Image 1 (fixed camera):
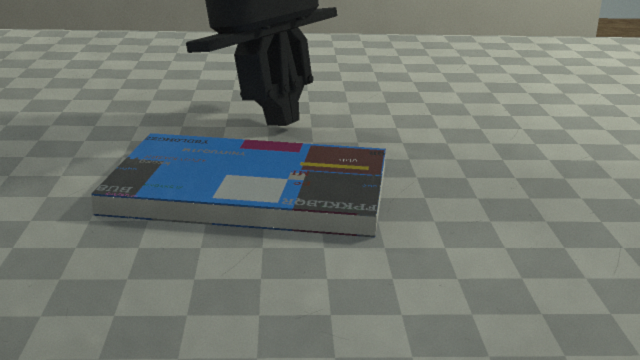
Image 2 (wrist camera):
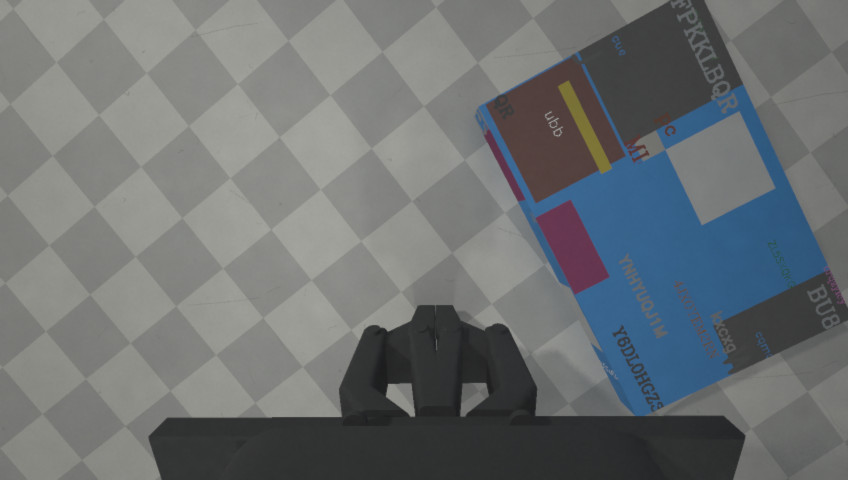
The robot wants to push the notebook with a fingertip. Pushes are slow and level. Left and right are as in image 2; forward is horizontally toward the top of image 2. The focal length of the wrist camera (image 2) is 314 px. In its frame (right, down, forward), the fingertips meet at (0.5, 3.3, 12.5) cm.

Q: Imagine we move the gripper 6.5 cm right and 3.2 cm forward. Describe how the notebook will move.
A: It slides along with almost no turn.
